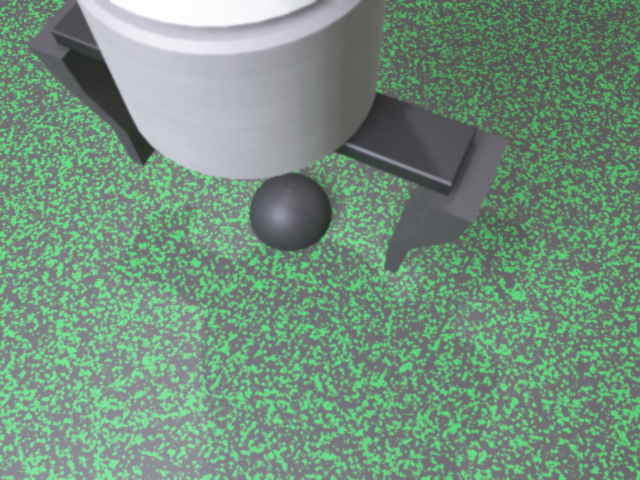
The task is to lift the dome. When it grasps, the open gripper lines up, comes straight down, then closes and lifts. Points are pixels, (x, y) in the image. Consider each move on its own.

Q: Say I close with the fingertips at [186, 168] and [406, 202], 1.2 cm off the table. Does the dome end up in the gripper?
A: No

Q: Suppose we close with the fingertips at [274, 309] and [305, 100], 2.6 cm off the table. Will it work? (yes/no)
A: no
